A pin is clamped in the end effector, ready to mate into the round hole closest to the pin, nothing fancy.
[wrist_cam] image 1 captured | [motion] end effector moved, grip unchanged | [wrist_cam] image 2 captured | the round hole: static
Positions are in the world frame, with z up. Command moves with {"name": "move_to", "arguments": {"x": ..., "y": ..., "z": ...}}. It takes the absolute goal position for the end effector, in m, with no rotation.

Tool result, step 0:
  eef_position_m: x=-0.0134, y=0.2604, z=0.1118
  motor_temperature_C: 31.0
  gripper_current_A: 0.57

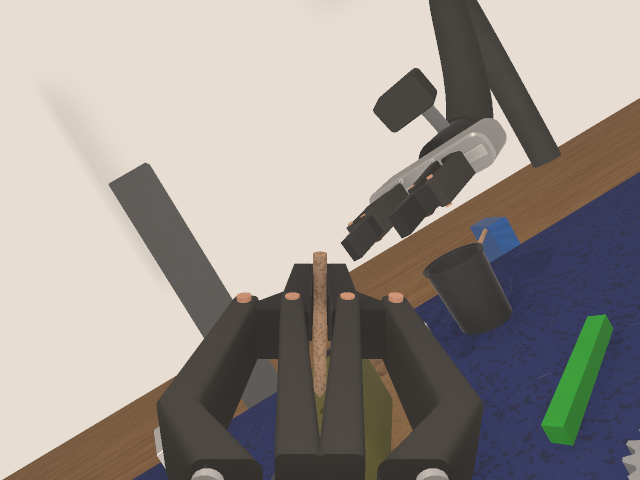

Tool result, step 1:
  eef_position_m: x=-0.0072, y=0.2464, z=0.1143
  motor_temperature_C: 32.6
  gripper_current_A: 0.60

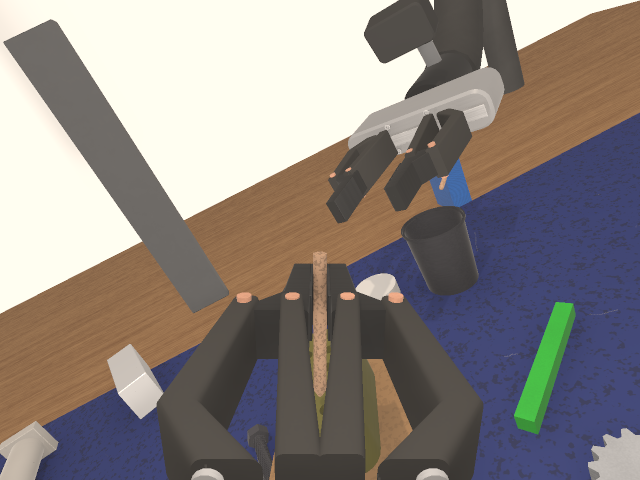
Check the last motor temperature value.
32.6 C

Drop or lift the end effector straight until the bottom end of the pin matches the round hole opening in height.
{"name": "move_to", "arguments": {"x": -0.0072, "y": 0.2464, "z": 0.1093}}
